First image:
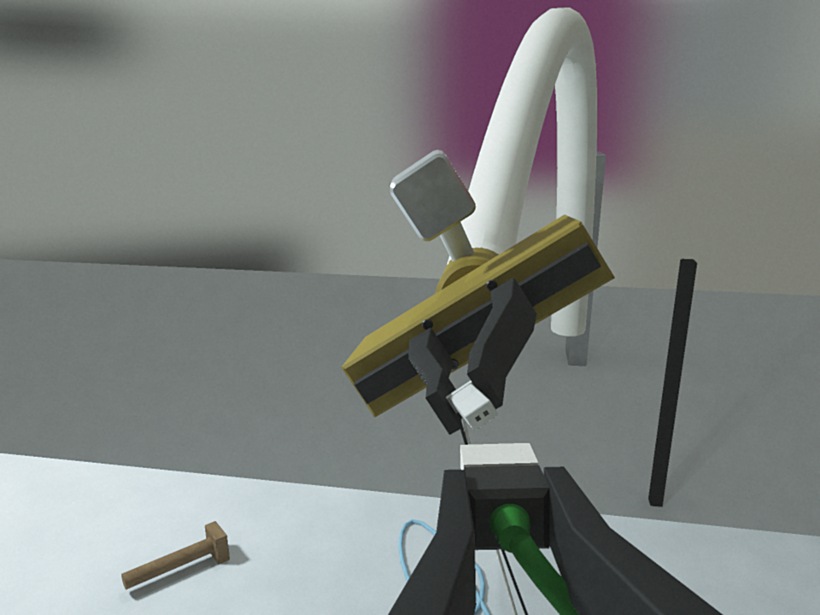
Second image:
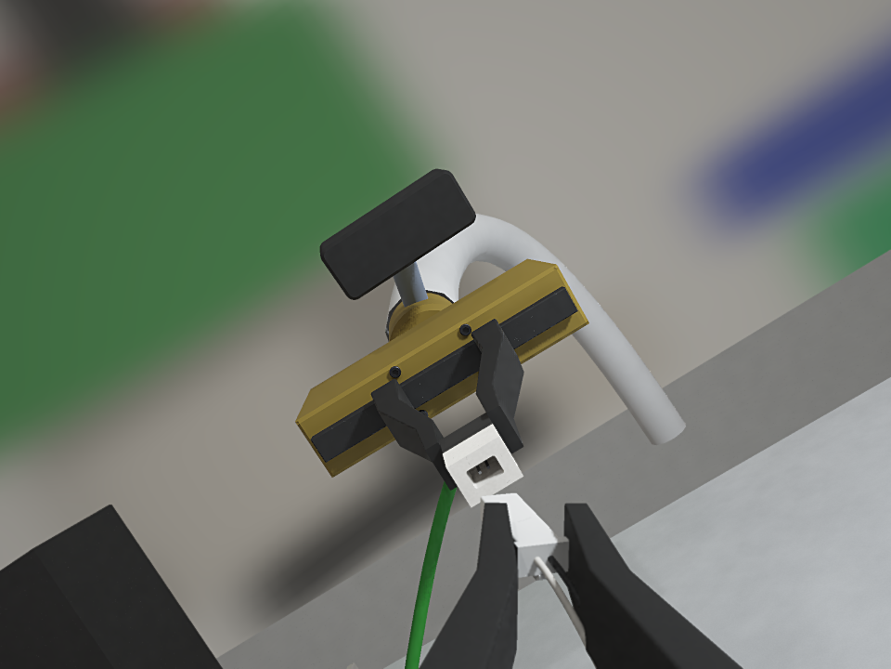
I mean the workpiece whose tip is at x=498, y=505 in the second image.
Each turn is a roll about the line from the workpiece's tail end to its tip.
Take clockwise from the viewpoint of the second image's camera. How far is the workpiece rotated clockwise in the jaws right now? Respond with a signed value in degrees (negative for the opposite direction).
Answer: 0
